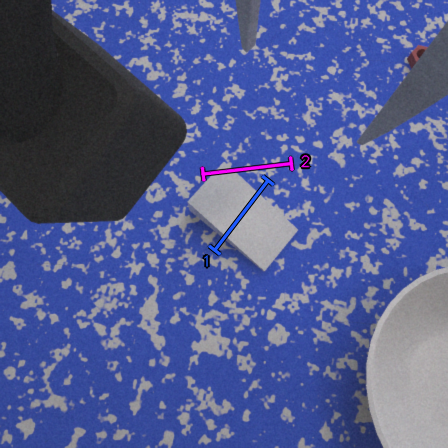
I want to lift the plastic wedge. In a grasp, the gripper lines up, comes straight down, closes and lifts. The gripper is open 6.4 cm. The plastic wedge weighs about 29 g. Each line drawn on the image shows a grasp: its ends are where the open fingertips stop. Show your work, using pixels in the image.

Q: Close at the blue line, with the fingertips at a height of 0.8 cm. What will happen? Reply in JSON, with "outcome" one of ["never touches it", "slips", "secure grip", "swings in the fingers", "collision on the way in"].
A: Open fingertips: (214, 250) and (268, 180)
Way in: clear.
The fingers overlap it by 0.5 cm from their tips.
Width at the pads: 3.8 cm
Once gripped, the pads press on it head-on.
Weight: about 29 g
Center of mass: (234, 210), 0.6 cm horizontally from the middle of where it's gripped
The pads can hold that.
Answer: {"outcome": "secure grip"}
